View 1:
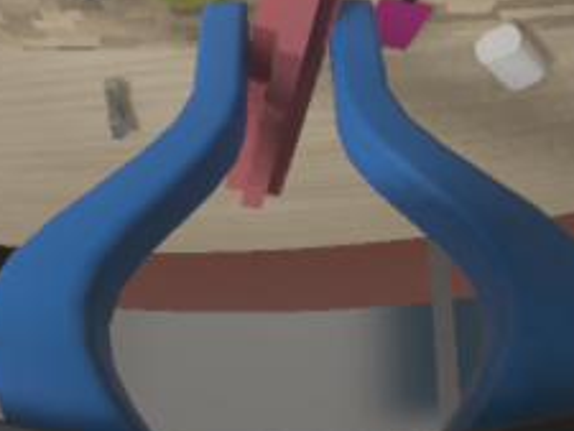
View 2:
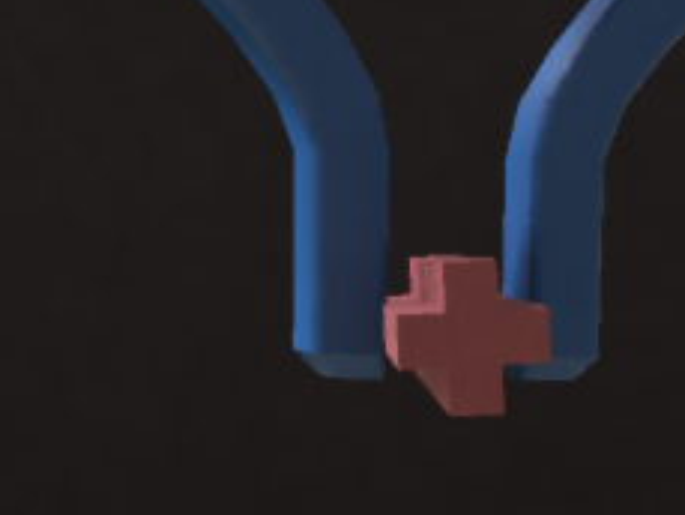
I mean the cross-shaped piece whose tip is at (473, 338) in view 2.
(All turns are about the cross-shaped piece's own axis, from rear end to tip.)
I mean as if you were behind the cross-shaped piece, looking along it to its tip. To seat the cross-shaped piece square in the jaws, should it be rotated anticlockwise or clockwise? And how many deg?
anticlockwise, 4°

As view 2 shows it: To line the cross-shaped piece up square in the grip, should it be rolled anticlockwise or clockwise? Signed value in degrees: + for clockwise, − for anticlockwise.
4

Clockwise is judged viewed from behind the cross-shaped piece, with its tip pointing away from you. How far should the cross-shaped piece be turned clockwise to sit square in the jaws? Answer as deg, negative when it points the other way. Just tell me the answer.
-4
